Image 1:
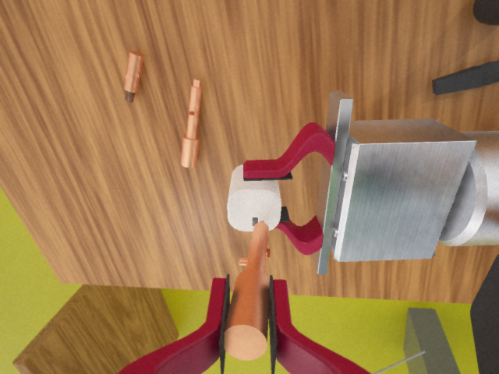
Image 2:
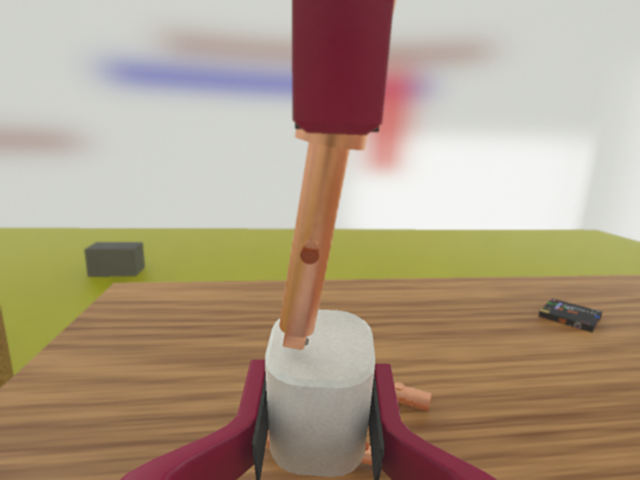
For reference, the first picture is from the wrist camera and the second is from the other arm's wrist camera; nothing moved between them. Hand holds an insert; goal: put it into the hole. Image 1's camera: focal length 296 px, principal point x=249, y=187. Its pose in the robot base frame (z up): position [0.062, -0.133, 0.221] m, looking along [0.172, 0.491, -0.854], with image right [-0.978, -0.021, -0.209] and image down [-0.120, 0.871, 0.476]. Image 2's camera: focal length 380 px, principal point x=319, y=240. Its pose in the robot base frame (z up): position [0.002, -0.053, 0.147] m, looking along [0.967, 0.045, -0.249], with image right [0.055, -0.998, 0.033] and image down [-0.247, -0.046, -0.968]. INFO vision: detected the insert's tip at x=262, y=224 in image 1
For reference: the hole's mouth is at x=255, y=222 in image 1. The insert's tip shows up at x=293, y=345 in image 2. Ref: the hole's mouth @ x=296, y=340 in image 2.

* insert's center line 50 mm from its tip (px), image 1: x=251, y=293
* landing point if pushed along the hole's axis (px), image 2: x=293, y=351

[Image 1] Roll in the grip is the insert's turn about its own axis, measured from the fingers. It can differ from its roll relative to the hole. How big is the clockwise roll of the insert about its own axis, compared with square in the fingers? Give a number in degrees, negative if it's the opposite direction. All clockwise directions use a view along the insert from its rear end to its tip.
0
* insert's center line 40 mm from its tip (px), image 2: x=324, y=171
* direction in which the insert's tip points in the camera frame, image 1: [0.11, -0.35, 0.93]

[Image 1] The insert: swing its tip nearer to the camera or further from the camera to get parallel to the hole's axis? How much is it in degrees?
nearer, 9°

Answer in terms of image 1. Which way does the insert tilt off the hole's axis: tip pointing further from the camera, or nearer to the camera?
further
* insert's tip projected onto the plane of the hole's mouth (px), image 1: x=261, y=222
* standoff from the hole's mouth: 0.15 cm
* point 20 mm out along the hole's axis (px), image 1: x=255, y=248
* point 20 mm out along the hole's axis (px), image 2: x=296, y=267

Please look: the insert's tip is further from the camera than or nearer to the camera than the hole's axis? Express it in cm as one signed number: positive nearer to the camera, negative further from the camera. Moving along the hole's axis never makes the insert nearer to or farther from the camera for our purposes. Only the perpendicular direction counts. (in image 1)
-0.05

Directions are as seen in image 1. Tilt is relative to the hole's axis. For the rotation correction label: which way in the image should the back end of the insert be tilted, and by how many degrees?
Right, 5°

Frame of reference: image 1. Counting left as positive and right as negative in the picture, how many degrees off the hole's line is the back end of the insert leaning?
5°

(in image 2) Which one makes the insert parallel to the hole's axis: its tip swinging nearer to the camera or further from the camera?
further

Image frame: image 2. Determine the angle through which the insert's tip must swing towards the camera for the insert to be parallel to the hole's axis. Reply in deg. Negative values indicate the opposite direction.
-5
